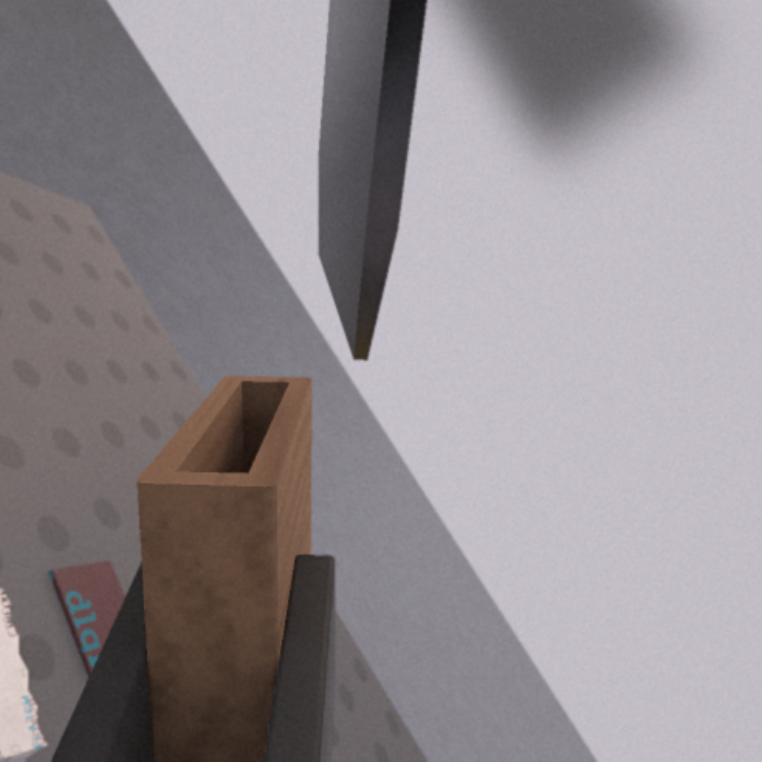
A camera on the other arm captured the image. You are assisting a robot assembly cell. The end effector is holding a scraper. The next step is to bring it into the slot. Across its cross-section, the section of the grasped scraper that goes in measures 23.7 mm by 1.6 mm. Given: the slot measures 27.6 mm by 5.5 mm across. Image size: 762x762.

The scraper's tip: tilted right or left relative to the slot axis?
Left
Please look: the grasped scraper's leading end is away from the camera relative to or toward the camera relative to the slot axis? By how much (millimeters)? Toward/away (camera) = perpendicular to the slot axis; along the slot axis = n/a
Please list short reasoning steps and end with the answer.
Tip at [338, 297], slot at [244, 417]
Gap along the axis ≈ 13.5 mm
Pushed straight in, it lands at [336, 479]
Its miss has a component of 61.7 px toward the camera
Scale that way ≈ 4.0 px/mm
Offset = 61.7 / 4.0 = 15.4 mm
Final answer: 15.4 mm toward
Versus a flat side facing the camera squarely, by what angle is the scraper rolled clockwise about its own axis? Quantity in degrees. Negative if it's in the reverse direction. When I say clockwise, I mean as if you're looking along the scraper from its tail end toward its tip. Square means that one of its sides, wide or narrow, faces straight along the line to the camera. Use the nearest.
-9
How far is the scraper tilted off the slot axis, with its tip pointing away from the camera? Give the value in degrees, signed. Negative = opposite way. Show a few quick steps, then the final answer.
If it were straight, the scraper would be seen about 83° from end-on
It's seen about 70° from end-on
Its tail end leans 83 - 70 = 13° toward the camera, so its tip points away from the camera
Final answer: 13
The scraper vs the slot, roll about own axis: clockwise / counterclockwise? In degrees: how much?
10° counterclockwise
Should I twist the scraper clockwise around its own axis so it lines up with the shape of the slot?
Yes
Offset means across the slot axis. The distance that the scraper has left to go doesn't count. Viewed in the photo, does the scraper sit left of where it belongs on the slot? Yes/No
No
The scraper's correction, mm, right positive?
-7.5 mm
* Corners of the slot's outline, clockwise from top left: [241, 381], [289, 382], [248, 473], [175, 471]
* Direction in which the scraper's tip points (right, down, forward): [-0.09, 0.90, 0.43]
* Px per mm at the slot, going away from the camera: 3.2
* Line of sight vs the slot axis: 73°
